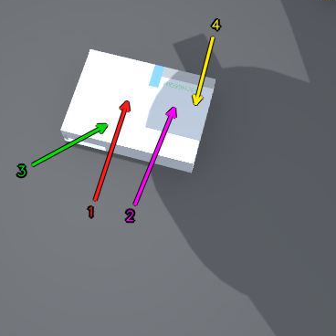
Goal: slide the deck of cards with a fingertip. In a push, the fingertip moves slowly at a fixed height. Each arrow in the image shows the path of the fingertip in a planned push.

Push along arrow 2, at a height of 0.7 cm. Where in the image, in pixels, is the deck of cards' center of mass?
[140, 109]

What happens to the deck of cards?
It slides, and turns counterclockwise by about 45° (seen from above).
